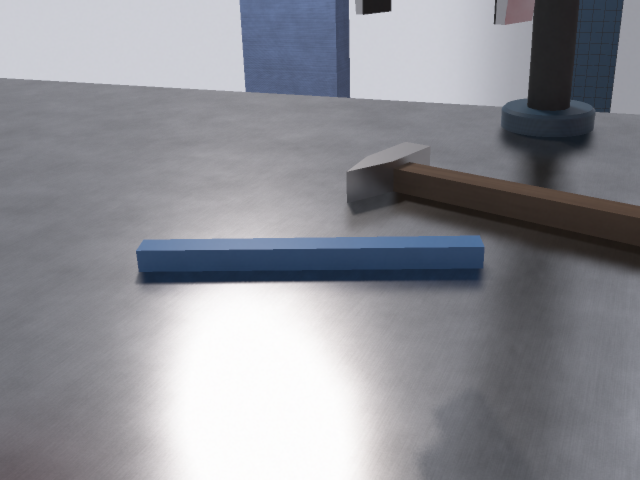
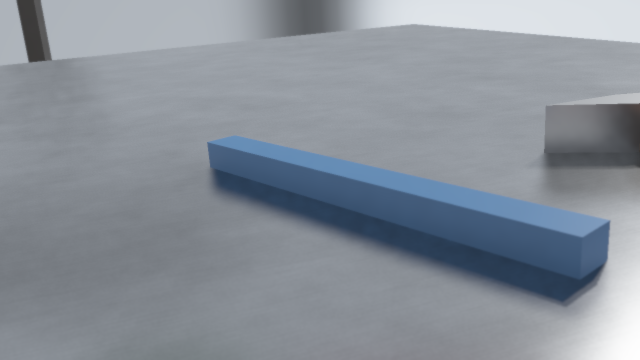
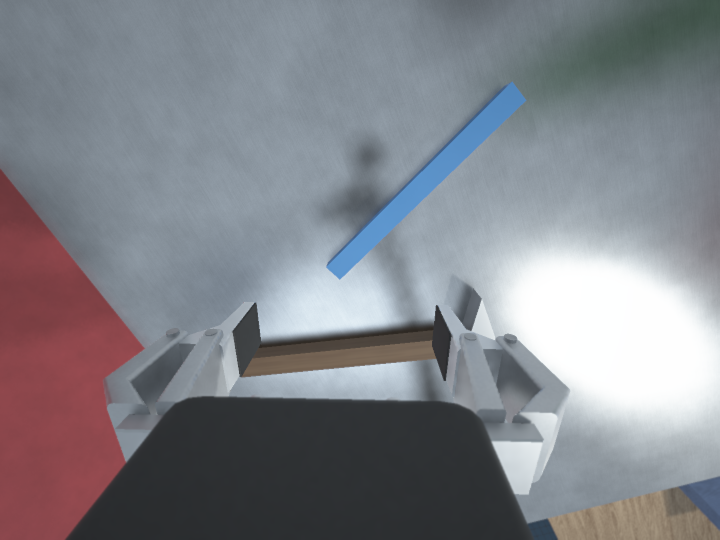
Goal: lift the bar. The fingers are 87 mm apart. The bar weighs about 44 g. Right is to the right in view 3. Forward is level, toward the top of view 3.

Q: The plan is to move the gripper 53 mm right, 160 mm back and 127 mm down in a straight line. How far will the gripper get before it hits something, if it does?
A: All the way
